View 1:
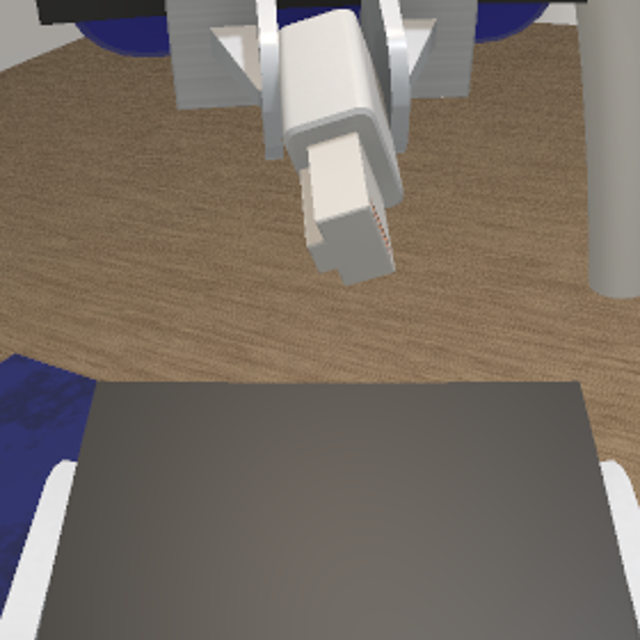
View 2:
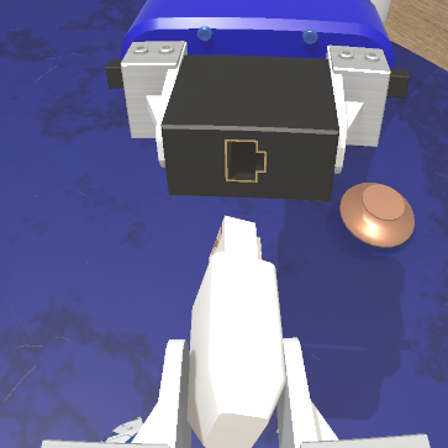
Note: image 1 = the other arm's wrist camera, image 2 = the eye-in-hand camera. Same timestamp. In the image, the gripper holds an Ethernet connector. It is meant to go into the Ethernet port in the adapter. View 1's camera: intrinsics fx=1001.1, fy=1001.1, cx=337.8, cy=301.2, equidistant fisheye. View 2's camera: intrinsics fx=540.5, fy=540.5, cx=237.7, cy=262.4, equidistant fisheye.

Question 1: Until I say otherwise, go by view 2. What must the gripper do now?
Tilt the Ethernet connector's back end 4° to the left and 7° away from the viewer, pivoting on its tip. Turn it 18° anticlockwise, as seen from its back end. Shift the Ethernet connector 2.0 mm away from the viewer. Then guide it straight in.
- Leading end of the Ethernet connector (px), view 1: (356, 248)
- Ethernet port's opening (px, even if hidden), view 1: (358, 452)
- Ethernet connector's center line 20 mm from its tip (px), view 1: (342, 148)
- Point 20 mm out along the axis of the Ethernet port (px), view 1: (356, 320)
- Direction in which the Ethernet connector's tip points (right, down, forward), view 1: [0.08, 0.72, -0.69]
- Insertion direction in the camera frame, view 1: [0.00, 0.63, -0.77]
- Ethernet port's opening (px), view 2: (241, 161)
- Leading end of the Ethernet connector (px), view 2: (231, 239)
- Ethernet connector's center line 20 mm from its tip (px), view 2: (232, 307)
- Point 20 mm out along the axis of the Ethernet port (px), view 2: (236, 213)
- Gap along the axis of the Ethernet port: 30.8 mm
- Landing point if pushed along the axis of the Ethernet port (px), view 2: (240, 154)
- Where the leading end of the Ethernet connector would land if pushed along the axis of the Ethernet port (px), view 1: (361, 438)
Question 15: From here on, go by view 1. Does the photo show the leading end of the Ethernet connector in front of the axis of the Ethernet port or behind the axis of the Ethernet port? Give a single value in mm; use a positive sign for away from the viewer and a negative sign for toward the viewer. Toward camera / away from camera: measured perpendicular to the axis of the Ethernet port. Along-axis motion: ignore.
-2.1
